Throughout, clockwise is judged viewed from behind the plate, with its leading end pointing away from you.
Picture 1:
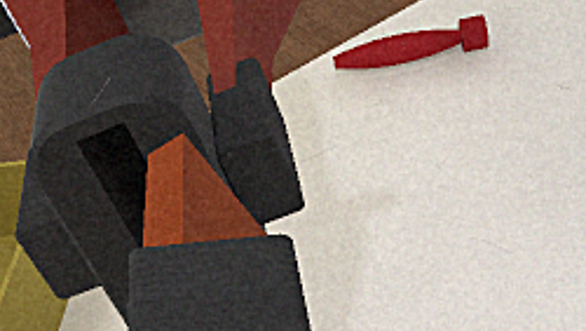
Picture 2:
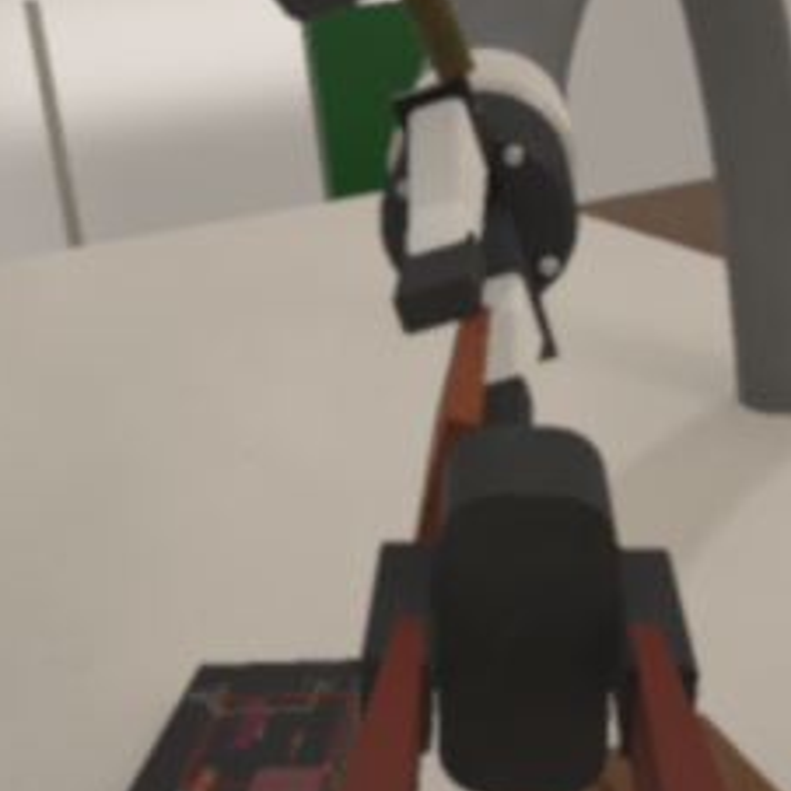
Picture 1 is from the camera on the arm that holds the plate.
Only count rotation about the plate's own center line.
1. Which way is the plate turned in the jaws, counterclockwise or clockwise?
Counterclockwise
